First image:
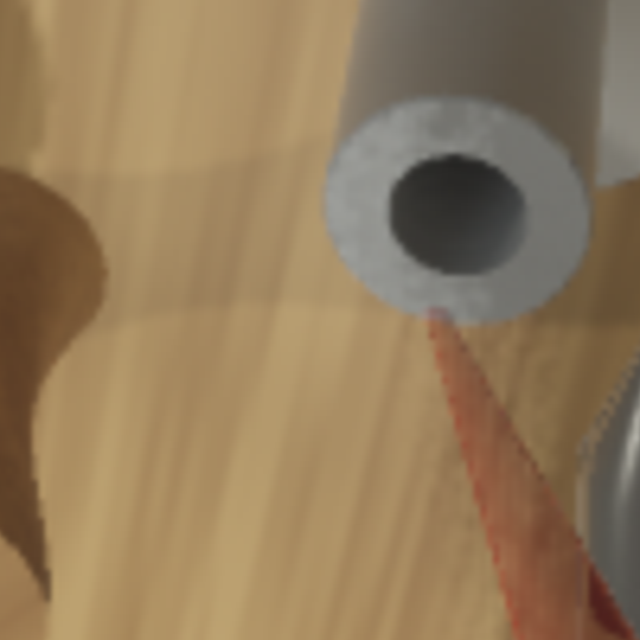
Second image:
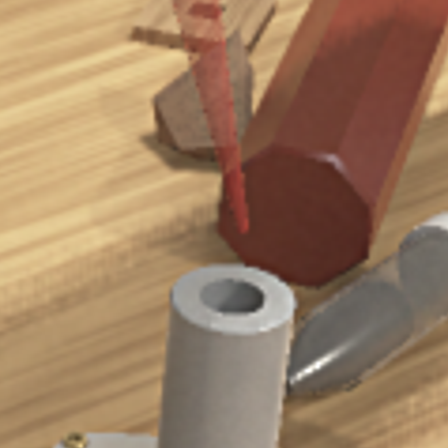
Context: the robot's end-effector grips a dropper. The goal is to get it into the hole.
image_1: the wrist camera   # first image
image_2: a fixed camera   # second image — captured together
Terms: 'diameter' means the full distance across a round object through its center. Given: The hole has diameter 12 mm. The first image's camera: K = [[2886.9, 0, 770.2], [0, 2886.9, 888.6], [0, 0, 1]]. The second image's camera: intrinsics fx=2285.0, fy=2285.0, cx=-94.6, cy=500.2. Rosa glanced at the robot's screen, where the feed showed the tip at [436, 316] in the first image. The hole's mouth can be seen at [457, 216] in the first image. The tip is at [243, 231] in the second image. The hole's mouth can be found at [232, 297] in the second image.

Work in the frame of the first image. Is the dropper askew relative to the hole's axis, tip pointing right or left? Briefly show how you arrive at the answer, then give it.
Tip at [436, 316]
30 mm back along its center line: [529, 535]
If it were straight, that would be at [403, 556]
The difference has a component of 121.5 px right
At about 13.66 px/mm, that's 121.5 / 13.66 = 8.9 mm
Its rear end leans asin(8.9 / 30) = 17° that way, so its tip points left
Final answer: Left
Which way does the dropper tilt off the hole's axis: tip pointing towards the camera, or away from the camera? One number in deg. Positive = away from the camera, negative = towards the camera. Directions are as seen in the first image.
+5
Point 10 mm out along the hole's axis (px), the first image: [448, 285]
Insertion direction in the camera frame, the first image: [0.00, -0.73, 0.69]
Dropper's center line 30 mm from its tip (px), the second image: [211, 73]
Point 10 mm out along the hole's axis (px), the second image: [237, 250]
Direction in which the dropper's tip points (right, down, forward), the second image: [0.25, 0.86, 0.45]
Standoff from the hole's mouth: 14.1 mm
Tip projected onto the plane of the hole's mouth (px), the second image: [236, 298]
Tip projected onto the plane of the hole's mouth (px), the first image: [449, 217]
